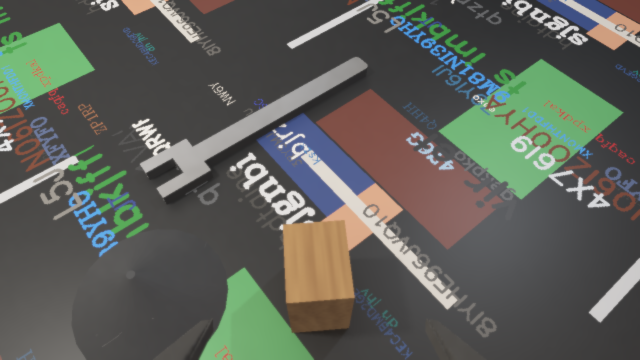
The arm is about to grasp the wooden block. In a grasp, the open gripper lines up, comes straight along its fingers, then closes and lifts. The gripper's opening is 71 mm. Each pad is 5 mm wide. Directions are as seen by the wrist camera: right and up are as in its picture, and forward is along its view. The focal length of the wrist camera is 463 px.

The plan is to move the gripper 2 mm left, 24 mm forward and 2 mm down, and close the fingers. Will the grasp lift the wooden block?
No
